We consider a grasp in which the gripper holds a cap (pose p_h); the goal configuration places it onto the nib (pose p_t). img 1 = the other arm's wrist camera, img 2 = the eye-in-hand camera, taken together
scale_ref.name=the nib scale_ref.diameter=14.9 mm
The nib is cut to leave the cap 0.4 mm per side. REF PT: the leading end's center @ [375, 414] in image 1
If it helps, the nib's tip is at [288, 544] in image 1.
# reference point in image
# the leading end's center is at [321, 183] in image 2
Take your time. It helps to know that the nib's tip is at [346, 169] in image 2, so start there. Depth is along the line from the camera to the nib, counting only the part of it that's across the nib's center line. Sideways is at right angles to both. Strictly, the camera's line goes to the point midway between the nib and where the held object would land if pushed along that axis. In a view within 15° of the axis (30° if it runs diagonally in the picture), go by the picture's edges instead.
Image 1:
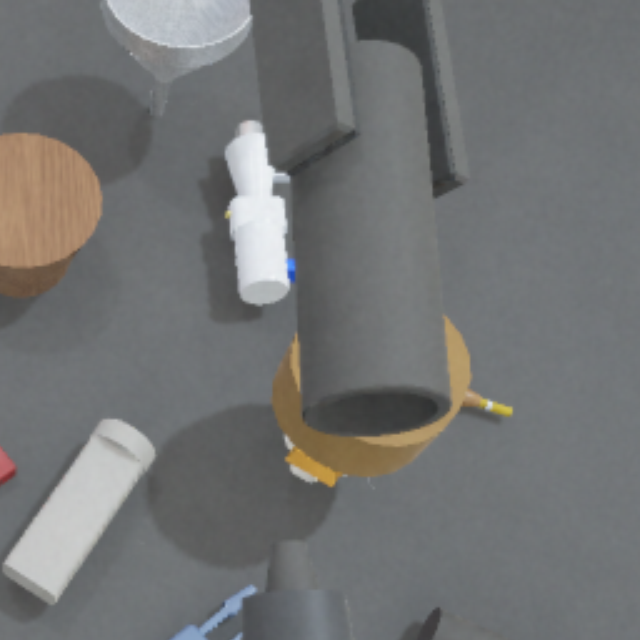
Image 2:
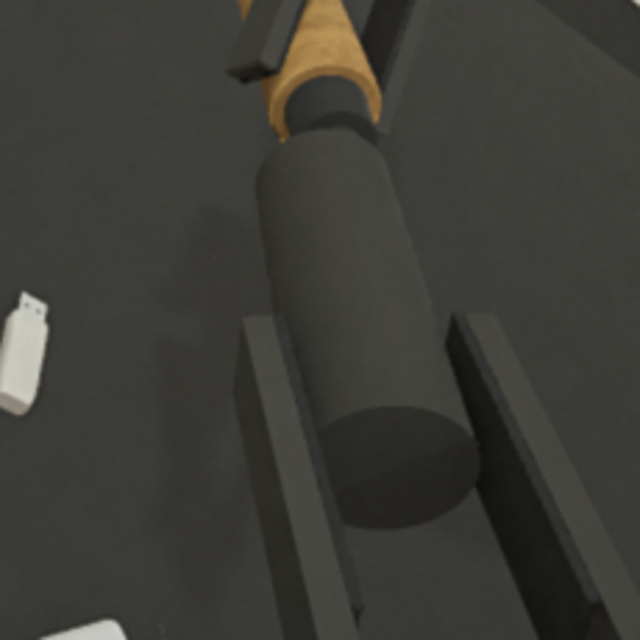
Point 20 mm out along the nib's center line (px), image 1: [277, 402]
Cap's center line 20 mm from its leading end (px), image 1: [366, 279]
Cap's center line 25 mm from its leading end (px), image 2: [348, 299]
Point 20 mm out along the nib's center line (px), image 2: [373, 248]
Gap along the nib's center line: 17.0 mm
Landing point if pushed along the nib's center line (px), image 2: [301, 120]
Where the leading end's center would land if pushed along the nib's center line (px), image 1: [388, 538]

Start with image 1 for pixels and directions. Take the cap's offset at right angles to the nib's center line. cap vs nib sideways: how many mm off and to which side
12.6 mm, right

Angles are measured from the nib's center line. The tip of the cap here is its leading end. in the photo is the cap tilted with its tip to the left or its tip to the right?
left

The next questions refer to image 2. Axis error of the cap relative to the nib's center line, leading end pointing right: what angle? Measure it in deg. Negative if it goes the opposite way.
2

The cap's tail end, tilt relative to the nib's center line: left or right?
Left
